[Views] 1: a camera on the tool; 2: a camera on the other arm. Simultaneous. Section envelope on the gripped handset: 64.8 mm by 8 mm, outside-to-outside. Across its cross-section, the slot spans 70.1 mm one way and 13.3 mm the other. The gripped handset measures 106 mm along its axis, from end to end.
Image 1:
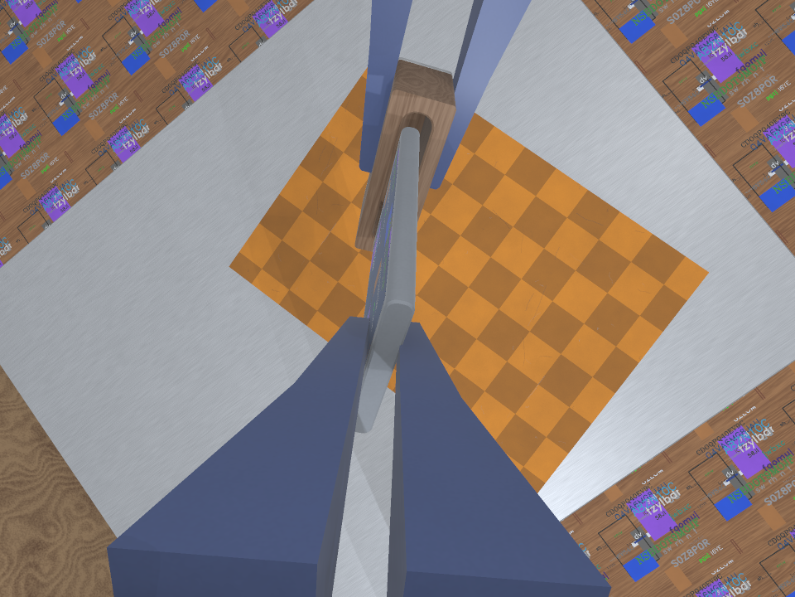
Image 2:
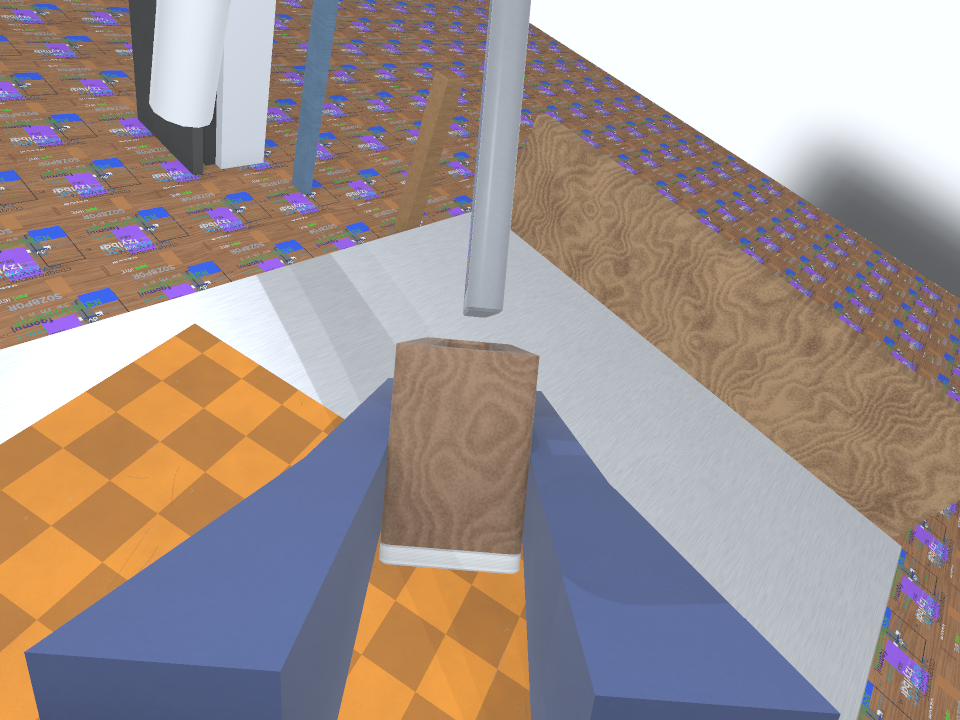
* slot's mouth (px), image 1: (399, 185)
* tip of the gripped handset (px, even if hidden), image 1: (394, 193)
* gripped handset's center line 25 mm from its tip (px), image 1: (391, 223)
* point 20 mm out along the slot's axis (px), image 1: (397, 208)
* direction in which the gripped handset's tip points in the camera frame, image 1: [0.05, -0.68, 0.73]
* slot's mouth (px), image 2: (468, 344)
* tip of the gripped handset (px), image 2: (478, 314)
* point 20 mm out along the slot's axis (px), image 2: (475, 268)
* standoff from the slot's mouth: 8.0 mm
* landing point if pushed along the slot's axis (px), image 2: (476, 344)
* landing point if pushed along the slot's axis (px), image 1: (395, 184)

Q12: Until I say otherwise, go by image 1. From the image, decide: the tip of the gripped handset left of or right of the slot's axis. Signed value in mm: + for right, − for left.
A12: -2.0

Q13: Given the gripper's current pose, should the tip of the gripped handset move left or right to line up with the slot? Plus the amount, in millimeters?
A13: 2.0 mm right

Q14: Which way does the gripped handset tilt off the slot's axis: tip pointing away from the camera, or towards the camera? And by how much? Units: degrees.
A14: 0°

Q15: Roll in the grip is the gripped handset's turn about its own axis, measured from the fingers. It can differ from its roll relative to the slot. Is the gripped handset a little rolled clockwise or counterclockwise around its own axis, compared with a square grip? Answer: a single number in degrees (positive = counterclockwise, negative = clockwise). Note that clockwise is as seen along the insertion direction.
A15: -8

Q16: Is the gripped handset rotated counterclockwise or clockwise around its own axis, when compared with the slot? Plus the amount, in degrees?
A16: 1° counterclockwise
